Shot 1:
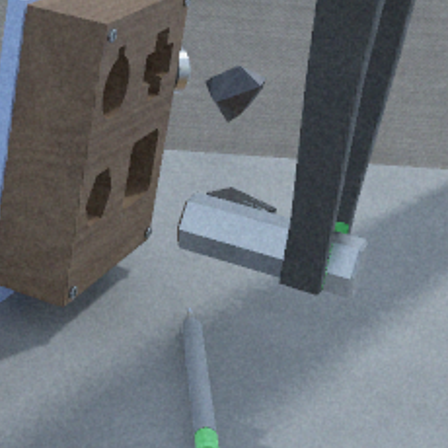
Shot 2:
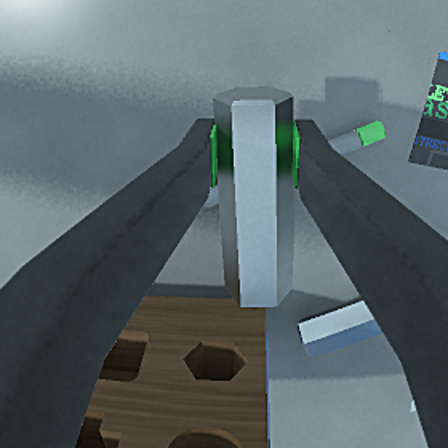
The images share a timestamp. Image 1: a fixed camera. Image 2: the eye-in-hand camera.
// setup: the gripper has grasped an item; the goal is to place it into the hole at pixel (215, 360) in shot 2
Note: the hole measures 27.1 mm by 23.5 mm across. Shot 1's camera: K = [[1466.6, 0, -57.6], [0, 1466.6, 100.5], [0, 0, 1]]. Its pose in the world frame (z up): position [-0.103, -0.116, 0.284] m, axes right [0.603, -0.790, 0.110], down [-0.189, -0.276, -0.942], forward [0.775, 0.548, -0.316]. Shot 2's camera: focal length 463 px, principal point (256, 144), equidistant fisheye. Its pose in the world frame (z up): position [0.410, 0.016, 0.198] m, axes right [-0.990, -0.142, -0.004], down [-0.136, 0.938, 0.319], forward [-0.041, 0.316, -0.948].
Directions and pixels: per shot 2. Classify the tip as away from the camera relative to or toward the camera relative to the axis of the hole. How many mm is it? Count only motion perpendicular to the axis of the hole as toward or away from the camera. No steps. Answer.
10.2 mm toward

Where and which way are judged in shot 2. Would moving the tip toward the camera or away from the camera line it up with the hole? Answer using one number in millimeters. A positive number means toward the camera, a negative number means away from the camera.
-10.2

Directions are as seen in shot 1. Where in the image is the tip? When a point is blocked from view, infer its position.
(185, 219)

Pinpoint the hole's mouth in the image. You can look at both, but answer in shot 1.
(98, 197)

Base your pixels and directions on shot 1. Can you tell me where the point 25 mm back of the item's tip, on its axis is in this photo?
(246, 236)

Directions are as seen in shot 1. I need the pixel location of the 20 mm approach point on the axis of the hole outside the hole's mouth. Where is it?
(142, 210)

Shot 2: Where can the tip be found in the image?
(258, 291)

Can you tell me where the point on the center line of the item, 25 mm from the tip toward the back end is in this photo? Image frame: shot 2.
(257, 229)

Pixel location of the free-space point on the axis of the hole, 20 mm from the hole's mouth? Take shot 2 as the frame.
(213, 325)

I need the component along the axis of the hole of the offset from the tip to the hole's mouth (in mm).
44.1

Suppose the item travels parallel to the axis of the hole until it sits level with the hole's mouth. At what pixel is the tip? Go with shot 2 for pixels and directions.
(257, 377)

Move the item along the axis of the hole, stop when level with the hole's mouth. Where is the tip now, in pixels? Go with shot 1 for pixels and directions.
(84, 188)
